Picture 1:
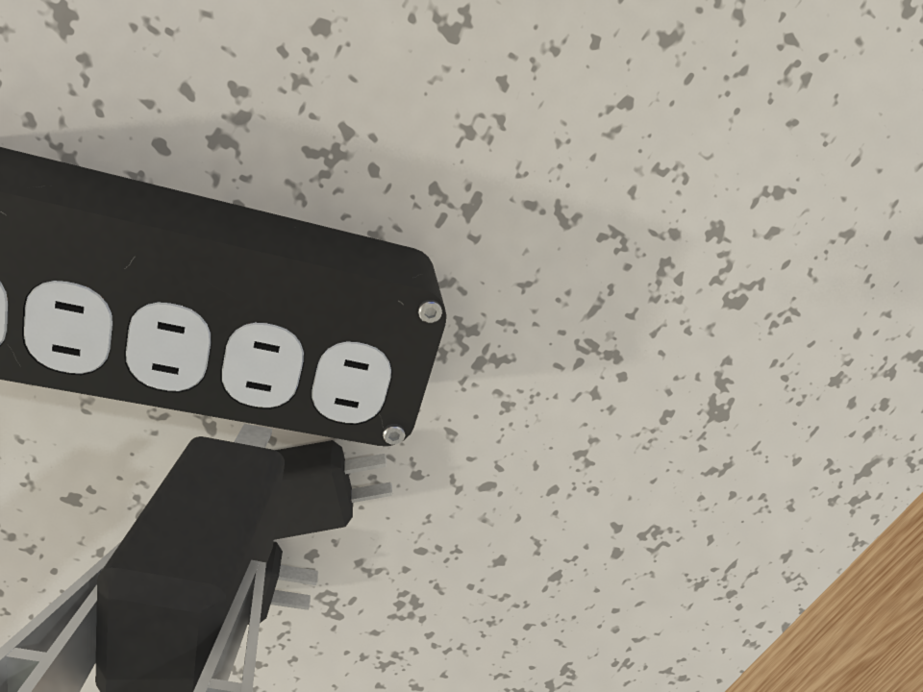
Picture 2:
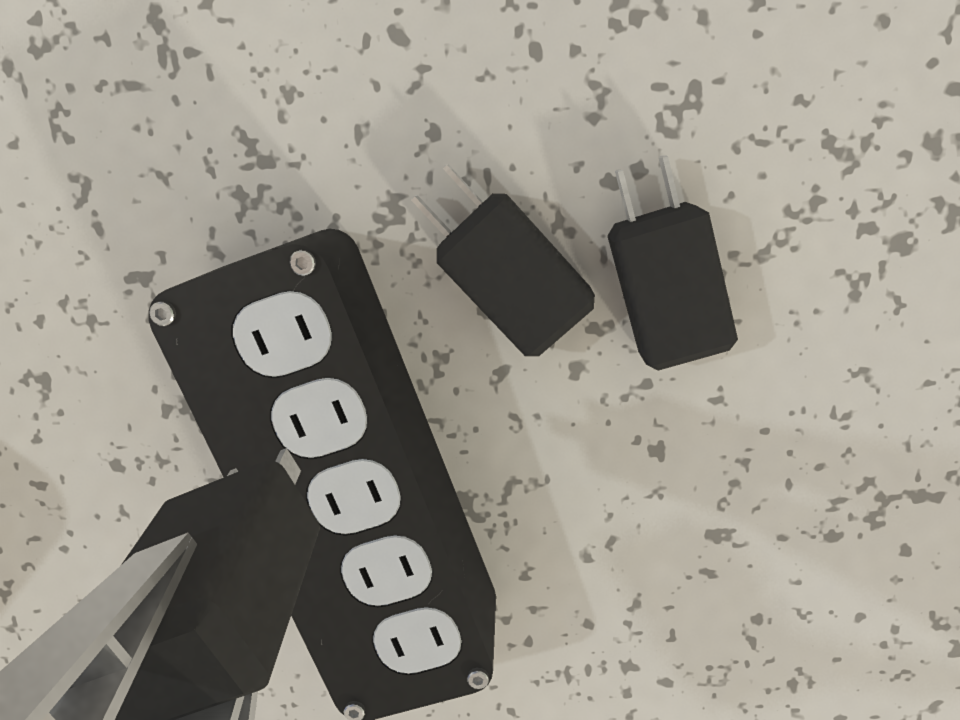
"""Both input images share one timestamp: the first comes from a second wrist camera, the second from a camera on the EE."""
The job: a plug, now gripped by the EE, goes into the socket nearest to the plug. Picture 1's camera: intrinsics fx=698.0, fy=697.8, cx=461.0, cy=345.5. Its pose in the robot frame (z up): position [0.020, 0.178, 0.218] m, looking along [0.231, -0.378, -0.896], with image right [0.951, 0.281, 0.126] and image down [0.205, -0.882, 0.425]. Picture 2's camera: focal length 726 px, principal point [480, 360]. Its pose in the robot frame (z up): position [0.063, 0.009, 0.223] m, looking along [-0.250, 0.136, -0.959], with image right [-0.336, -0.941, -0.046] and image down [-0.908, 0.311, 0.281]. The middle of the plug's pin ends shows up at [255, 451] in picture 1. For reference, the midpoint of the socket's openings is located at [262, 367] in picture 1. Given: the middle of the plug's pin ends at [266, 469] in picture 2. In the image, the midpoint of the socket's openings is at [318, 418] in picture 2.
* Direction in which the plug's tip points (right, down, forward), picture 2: [0.00, -0.40, 0.92]
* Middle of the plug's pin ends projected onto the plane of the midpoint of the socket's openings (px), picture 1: [275, 370]
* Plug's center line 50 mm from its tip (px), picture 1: [172, 615]
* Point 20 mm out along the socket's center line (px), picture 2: [297, 447]
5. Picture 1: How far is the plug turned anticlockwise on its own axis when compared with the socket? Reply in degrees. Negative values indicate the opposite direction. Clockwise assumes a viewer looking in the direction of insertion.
4
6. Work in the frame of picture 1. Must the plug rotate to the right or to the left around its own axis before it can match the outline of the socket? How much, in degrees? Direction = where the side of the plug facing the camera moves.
Right, 4 deg
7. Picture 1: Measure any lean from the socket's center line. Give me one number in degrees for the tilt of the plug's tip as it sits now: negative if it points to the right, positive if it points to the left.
-7°
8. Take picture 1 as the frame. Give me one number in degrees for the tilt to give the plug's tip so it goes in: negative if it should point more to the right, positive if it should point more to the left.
+7°
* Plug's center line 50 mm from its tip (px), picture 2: [180, 639]
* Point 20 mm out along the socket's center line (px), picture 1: [252, 402]
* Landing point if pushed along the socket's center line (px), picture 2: [314, 406]
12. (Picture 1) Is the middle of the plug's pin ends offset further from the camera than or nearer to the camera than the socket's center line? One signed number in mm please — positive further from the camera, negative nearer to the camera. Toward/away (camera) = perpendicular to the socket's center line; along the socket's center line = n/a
0.2
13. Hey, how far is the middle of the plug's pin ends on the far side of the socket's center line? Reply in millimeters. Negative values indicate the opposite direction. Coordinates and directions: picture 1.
0.2
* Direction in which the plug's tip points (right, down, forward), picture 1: [0.00, -0.40, 0.92]
